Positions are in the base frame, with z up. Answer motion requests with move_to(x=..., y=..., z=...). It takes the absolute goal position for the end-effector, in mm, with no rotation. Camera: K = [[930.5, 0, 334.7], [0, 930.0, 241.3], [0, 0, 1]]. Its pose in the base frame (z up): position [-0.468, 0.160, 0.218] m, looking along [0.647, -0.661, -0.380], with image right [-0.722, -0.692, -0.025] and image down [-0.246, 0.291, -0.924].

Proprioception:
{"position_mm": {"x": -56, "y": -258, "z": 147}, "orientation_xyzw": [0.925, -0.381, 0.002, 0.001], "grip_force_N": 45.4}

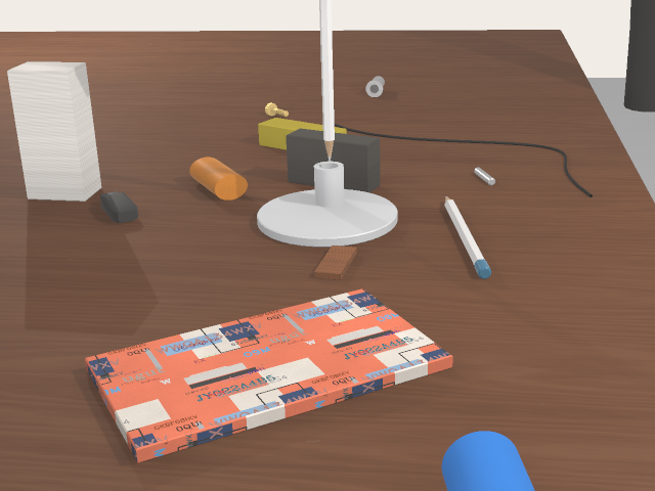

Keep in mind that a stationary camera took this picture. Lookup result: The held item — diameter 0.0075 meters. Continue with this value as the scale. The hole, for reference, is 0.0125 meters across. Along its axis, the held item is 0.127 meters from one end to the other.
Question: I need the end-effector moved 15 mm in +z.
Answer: move_to(x=-56, y=-258, z=162)
